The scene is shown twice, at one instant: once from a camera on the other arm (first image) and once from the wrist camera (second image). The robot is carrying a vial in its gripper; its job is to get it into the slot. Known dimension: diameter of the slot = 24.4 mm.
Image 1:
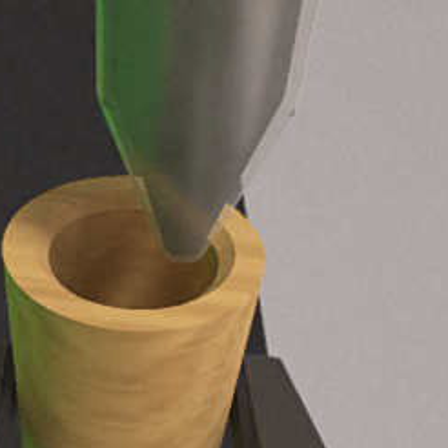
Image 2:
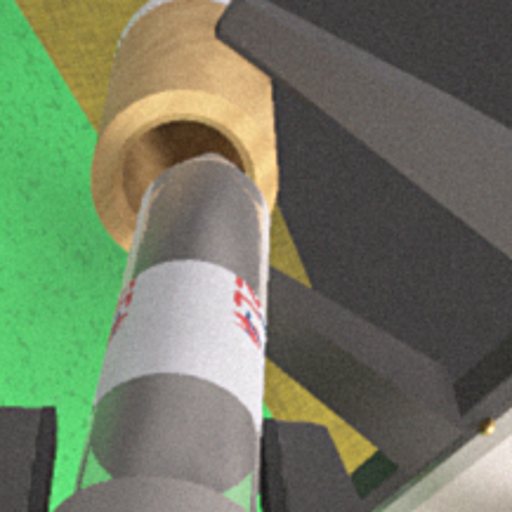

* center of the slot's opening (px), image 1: [134, 244]
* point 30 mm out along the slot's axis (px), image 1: [151, 2]
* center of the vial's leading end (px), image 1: [182, 251]
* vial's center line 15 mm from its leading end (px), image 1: [192, 143]
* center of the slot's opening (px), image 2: [183, 186]
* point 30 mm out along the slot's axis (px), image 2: [177, 271]
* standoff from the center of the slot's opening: 0.7 mm

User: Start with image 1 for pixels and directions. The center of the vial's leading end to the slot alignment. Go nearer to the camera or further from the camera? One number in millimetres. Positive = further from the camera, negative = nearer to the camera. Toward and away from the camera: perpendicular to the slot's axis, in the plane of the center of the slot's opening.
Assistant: 1.7

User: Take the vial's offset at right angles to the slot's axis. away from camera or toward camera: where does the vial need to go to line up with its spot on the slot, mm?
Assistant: away from camera, 1.7 mm

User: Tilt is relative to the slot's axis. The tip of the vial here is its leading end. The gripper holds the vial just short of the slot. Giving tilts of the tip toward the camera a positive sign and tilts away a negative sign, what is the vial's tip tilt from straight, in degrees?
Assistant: +2.4°

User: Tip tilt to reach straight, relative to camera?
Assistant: 2.4° away from the camera.
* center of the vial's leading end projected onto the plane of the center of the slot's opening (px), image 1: [181, 256]
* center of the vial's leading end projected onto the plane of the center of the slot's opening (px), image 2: [211, 166]
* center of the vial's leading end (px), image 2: [211, 168]

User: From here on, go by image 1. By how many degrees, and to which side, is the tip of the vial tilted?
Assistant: 1.8° to the right

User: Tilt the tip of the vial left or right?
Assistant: Left

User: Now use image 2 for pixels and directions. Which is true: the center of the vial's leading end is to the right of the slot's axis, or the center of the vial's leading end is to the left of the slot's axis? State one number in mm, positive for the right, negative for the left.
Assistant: 5.3

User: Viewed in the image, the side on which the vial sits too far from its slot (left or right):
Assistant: Right

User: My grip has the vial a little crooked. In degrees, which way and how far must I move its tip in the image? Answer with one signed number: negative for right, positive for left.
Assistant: 3.0°
